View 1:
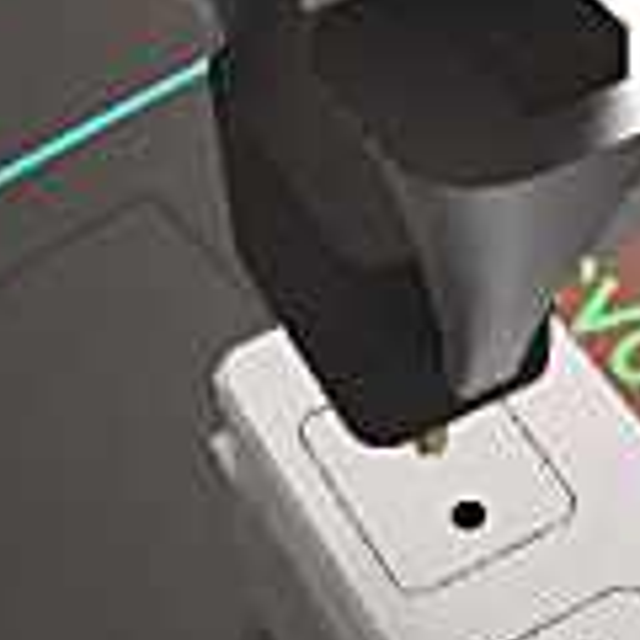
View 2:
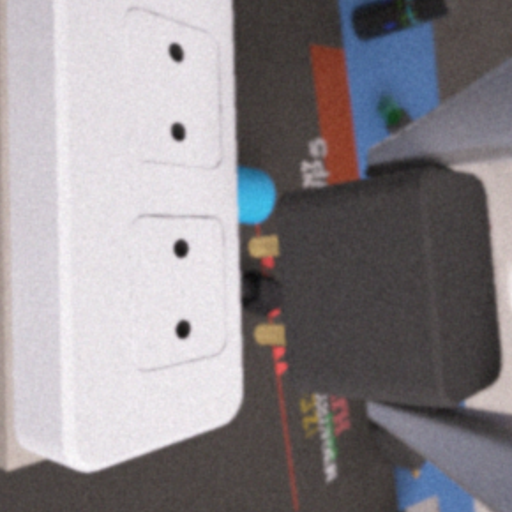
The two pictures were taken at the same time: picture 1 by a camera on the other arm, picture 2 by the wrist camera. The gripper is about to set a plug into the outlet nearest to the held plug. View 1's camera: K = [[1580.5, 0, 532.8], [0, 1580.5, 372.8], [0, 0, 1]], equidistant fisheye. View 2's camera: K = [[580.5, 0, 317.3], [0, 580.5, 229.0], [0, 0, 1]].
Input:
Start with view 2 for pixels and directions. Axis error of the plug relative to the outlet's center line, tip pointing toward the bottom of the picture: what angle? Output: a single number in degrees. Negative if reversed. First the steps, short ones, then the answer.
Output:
Tip at [257, 290]
30 mm back along its center line: [371, 285]
If it were straight, that would be at [373, 294]
The difference has a component of 9.0 px toward the top of the picture
At about 5.31 px/mm, that's 9.0 / 5.31 = 1.7 mm
Its rear end leans asin(1.7 / 30) = 3° that way, so its tip points toward the bottom of the picture
Answer: 3

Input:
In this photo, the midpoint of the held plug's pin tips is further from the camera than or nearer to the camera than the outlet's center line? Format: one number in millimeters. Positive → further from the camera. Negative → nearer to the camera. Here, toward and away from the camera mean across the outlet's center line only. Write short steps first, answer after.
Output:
View 2: tip at [257, 290], outlet at [182, 289]
View 1: tip at [393, 390], outlet at [434, 466]
Let g be the gap along the axis, d the offset away from view 2's camera, and s the offset downward in view 2
s ≈ -0.3 mm
In view 2 it looks 16.2 mm out along the axis: 0.64 g + 0.77 d = 16.2
In view 1 it looks 10.1 mm out along the axis: 0.58 g - 0.26 d + 0.77 s = 10.1
Solving: g = 19.8 mm, d = 4.5 mm
Answer: 4.5

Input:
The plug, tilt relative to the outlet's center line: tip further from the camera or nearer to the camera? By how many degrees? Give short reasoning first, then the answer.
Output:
If it were straight, the plug would be seen about 47° from end-on
It's seen about 46° from end-on
Its rear end leans 47 - 46 = 1° nearer to the camera, so its tip points further from the camera
Answer: 1 degree further
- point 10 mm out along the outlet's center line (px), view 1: [430, 423]
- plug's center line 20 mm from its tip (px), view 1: [387, 291]
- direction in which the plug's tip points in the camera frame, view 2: [-0.78, 0.10, 0.61]
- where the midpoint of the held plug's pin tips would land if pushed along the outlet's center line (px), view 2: [197, 288]
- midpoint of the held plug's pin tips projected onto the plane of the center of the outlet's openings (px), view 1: [404, 479]
